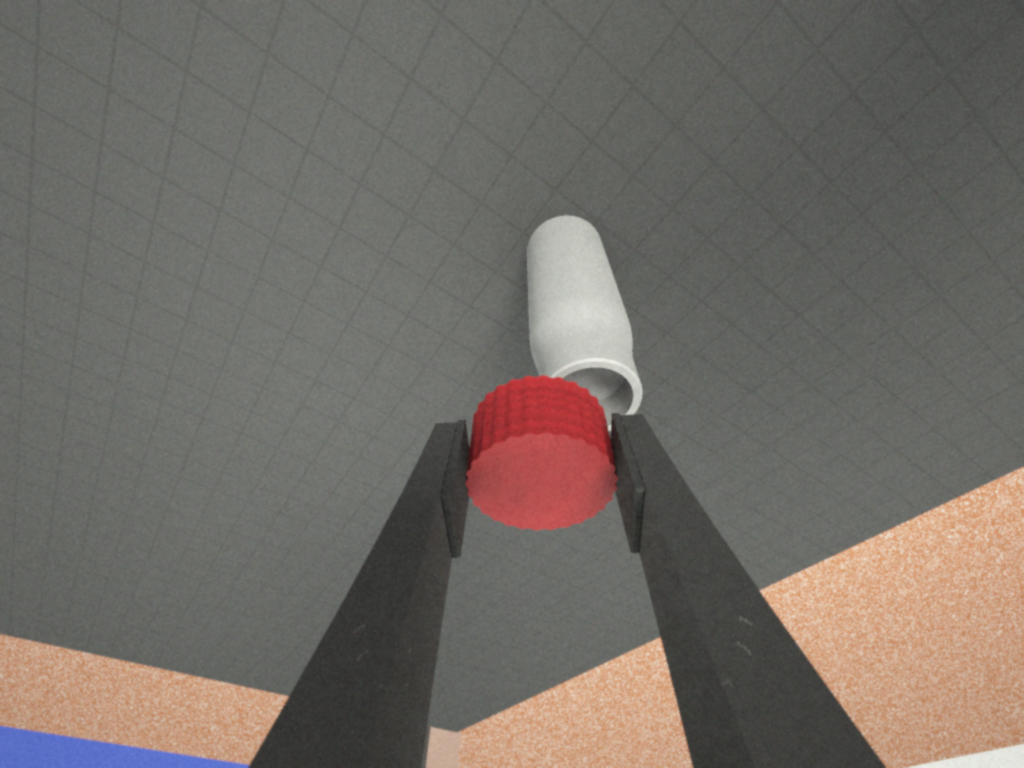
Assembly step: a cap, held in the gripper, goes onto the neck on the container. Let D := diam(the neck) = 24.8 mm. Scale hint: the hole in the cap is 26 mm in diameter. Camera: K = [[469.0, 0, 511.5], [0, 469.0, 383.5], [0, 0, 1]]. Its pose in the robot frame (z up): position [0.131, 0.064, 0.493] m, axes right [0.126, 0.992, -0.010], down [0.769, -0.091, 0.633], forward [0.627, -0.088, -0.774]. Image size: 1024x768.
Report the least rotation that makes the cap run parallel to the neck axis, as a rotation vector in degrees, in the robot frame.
[-1, 0, 0]

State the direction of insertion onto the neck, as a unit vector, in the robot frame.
[0.00, 0.00, -1.00]

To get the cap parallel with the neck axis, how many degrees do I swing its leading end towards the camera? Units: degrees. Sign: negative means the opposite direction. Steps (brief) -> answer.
If it were straight, the cap would be seen about 45° from end-on
It's seen about 45° from end-on
Its back end leans 45 - 45 = 0°
Answer: 0

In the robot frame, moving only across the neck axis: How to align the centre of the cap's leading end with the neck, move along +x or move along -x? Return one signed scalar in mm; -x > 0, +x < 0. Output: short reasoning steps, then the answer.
Move right ≈ 12.9 mm, along [-0.03, 1.00, 0.00]
Move farther from the camera ≈ 1.9 mm, along [1.00, 0.03, 0.00]
x: 12.9 × -0.03 + 1.9 × 1.0 = 1.5 mm
Answer: -1.5

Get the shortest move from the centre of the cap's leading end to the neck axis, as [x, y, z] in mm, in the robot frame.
[1.5, 13.0, 0.0]

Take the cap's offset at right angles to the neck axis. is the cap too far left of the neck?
yes

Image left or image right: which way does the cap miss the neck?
Image left

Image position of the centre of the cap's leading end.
[539, 427]

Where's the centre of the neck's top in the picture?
[591, 400]

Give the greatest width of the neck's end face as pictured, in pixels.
98 px

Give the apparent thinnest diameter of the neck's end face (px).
72 px

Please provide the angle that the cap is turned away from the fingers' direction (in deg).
11°

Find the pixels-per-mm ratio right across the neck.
4.1

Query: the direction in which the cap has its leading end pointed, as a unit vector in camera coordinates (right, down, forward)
[0.02, -0.63, 0.77]

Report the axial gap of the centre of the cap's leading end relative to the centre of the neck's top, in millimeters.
9.5 mm

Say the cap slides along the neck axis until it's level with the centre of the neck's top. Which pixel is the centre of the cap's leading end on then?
[537, 400]

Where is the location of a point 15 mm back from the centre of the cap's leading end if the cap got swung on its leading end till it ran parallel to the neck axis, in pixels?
[541, 479]

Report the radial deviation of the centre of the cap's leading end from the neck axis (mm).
13.1 mm
